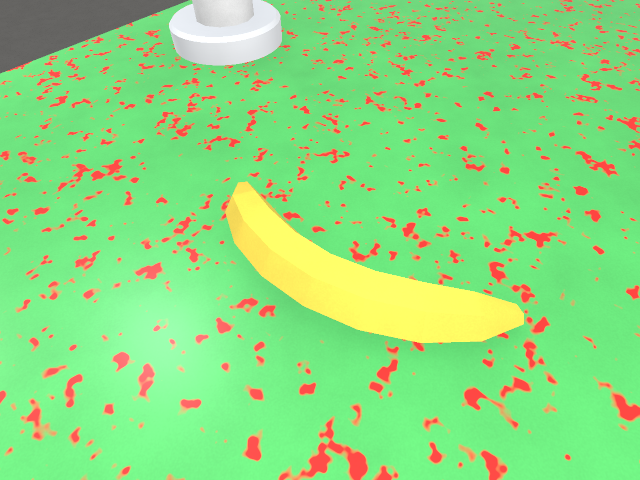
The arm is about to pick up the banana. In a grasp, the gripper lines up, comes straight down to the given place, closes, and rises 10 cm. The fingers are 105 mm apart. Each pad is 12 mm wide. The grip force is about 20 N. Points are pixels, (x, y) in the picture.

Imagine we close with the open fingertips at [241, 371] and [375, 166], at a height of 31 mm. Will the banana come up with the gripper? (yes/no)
no
